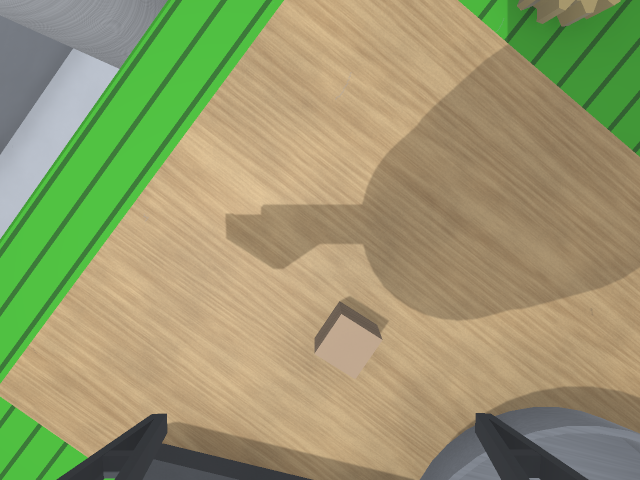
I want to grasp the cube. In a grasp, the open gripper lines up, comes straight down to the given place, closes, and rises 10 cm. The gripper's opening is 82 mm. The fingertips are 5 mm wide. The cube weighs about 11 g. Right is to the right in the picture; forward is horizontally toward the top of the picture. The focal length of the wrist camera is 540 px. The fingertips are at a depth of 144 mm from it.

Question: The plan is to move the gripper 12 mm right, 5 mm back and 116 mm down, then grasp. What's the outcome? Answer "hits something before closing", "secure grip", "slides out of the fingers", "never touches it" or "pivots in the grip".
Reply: slides out of the fingers

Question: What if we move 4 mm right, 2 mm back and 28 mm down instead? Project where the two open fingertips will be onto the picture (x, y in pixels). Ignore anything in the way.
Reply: [203, 385] and [461, 385]

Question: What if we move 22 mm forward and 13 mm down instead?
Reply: [176, 329] and [465, 329]
